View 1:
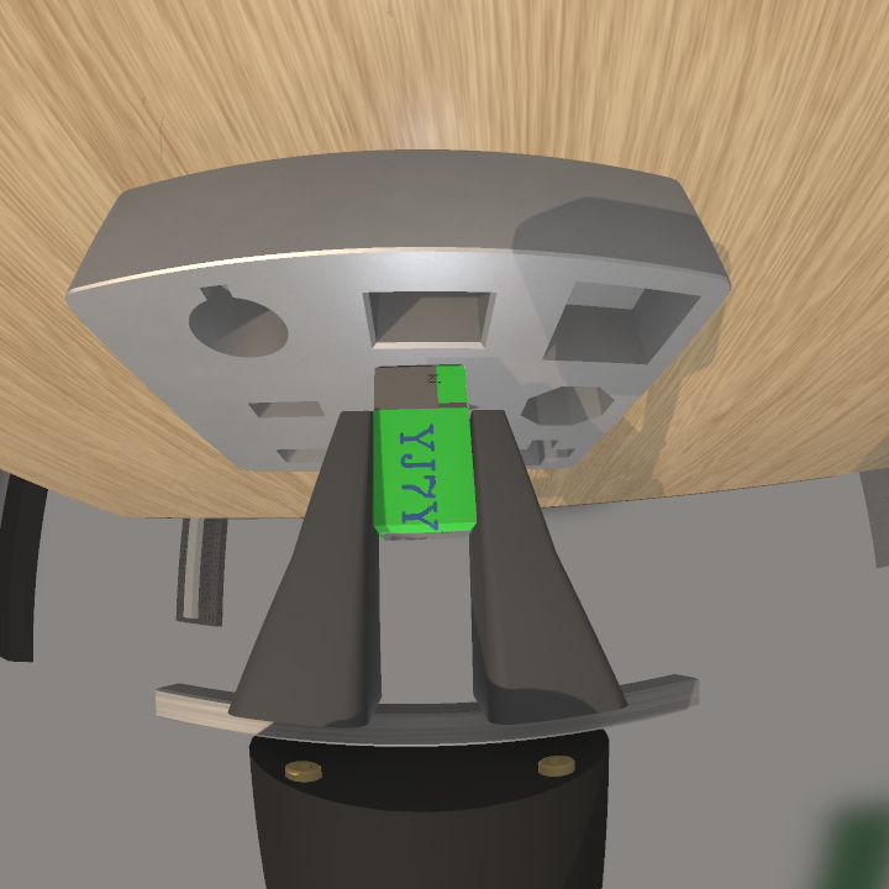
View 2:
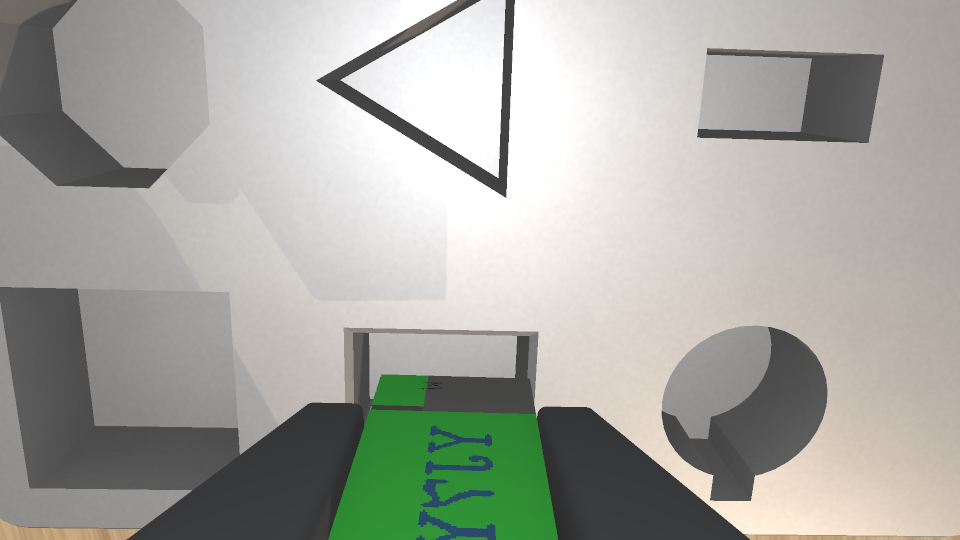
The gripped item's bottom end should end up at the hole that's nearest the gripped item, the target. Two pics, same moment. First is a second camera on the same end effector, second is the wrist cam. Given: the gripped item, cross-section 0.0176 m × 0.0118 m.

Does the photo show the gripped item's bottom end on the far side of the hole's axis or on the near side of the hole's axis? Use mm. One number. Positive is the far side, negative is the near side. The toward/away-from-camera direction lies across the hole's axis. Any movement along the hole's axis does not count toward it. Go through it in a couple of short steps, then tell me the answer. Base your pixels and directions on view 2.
View 2: leading end at (454, 417), hole at (440, 399)
View 1: leading end at (419, 377), hole at (429, 322)
Let g be the gap along the axis, d the offset away from view 2's camera, and s the offset to the right in view 2
s ≈ 2.0 mm
In view 2 it looks 2.1 mm out along the axis: 0.44 g + 0.9 d - 0.02 s = 2.1
In view 1 it looks 11.3 mm out along the axis: 0.8 g - 0.59 d - 0.02 s = 11.3
Solving: g = 11.7 mm, d = -3.3 mm
Answer: -3.3

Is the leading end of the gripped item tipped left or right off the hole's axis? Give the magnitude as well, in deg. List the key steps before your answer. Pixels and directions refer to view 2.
Leading end at (454, 417)
20 mm back along its center line: (448, 517)
If it were straight, that would be at (453, 517)
The difference has a component of 5.3 px left
At about 10.61 px/mm, that's 5.3 / 10.61 = 0.5 mm
Its tail end leans asin(0.5 / 20) = 1° that way, so its leading end points right
Answer: 1° right

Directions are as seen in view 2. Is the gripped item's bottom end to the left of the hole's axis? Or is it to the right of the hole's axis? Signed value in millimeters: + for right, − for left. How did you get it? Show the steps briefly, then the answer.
Leading end at (454, 417), hole at (440, 399)
Gap along the axis ≈ 11.7 mm
Pushed straight in, it lands at (455, 377)
Its miss has a component of 14.1 px right
Scale that way ≈ 7.22 px/mm
Offset = 14.1 / 7.22 = 2.0 mm
Answer: 2.0
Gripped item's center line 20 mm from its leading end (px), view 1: (423, 469)
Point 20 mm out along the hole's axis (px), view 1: (430, 406)
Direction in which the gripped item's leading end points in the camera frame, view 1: [-0.05, -0.93, 0.35]
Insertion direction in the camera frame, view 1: [-0.03, -0.93, 0.36]
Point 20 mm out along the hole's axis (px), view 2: (435, 478)
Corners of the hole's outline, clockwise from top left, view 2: (351, 335), (530, 338), (523, 459), (353, 456)
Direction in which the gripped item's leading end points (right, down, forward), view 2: [0.00, -0.27, 0.96]
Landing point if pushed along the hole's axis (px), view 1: (419, 331)
